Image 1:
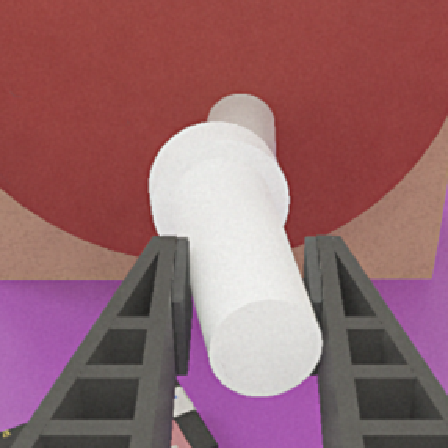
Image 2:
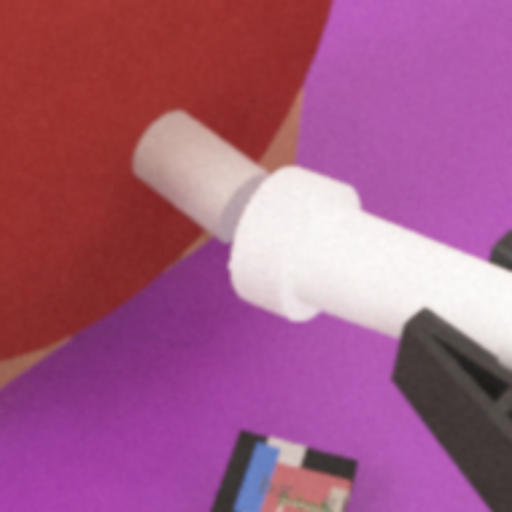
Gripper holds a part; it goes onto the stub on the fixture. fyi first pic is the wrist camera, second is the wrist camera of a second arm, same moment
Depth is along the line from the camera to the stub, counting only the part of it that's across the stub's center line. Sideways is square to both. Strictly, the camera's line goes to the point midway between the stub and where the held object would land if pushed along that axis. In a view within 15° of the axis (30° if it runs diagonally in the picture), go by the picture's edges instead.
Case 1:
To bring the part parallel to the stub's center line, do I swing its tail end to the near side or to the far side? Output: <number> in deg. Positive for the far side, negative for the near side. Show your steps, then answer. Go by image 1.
Leading end at [214, 184]
50 mm back along its center line: [250, 299]
If it were straight, that would be at [206, 348]
The difference has a component of 43.6 px to the near side
At about 4.54 px/mm, that's 43.6 / 4.54 = 9.6 mm
Its tail end leans asin(9.6 / 50) = 11° that way, so its leading end points to the far side
Answer: 11

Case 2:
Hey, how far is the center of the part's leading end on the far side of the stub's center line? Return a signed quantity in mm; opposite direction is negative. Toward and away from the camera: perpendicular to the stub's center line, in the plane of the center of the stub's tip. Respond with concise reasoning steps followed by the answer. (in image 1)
Image 1: leading end at [214, 184], stub at [240, 178]
Image 2: leading end at [272, 233], stub at [246, 208]
Let g be the gap along the axis, d the offset away from image 1's camera, and s the offset to the right in image 1
s ≈ -5.6 mm
In image 1 it looks 1.4 mm out along the axis: 0.54 g + 0.84 d + 0.02 s = 1.4
In image 2 it looks 7.0 mm out along the axis: 0.9 g + 0.35 d + 0.27 s = 7.0
Solving: g = 11.7 mm, d = -5.7 mm
Answer: -5.7

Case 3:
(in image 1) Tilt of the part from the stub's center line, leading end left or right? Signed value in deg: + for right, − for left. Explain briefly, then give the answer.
Leading end at [214, 184]
50 mm back along its center line: [250, 299]
If it were straight, that would be at [206, 348]
The difference has a component of 42.8 px right
At about 6.08 px/mm, that's 42.8 / 6.08 = 7.0 mm
Its tail end leans asin(7.0 / 50) = 8° that way, so its leading end points left
Answer: -8

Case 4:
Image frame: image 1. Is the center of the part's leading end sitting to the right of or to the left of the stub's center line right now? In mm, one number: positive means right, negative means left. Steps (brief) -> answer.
Leading end at [214, 184], stub at [240, 178]
Gap along the axis ≈ 11.8 mm
Pushed straight on, it lands at [216, 155]
Its miss has a component of 24.9 px left
Scale that way ≈ 4.45 px/mm
Offset = 24.9 / 4.45 = 5.6 mm
Answer: -5.6

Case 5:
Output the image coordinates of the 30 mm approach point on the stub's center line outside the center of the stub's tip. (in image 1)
[239, 259]

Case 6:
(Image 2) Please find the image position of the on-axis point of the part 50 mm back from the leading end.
[502, 323]

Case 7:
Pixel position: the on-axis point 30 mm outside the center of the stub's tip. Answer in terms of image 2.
[357, 290]

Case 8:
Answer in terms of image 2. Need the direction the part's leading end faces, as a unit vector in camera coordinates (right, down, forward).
[-0.82, -0.26, 0.51]

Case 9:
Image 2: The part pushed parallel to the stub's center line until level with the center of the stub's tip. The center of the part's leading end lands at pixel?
[228, 201]
